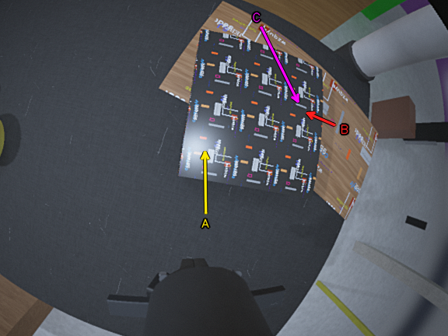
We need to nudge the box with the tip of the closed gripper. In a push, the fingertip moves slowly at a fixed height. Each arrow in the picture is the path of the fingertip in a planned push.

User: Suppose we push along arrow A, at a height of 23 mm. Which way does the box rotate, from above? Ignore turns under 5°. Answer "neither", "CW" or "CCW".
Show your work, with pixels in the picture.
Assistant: The push goes from [205, 213] to [205, 152].
In the picture, it goes mostly up.
The center of mass is at [256, 115].
The push's line passes left of the center of mass.
Pushing up, left of the center of mass, turns it clockwise.
Answer: CW
